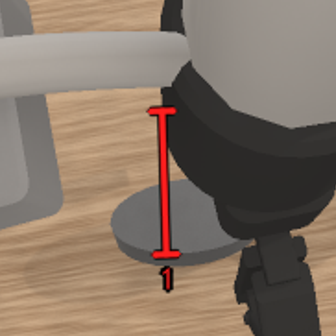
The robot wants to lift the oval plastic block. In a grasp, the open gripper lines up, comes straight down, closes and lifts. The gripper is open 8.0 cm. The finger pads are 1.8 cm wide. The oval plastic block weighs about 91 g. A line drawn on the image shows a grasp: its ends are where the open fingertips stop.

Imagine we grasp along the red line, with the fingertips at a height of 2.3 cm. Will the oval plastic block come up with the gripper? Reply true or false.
false
